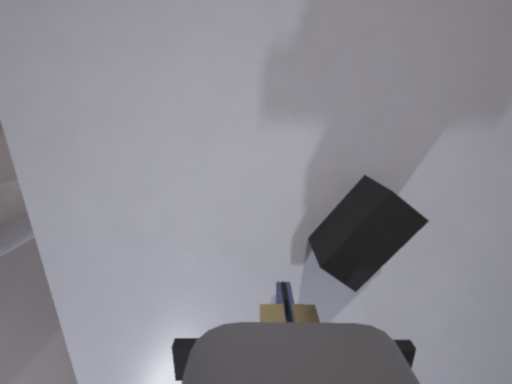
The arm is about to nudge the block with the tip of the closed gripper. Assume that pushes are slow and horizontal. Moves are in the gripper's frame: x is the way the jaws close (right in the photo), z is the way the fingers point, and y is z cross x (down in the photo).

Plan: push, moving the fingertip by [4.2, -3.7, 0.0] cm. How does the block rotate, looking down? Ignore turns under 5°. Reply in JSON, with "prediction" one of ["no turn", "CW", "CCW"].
{"prediction": "CCW"}

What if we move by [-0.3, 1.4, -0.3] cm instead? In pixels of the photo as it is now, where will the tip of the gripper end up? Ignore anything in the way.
[277, 315]

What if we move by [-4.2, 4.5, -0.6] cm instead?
[219, 355]

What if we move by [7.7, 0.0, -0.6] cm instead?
[404, 302]
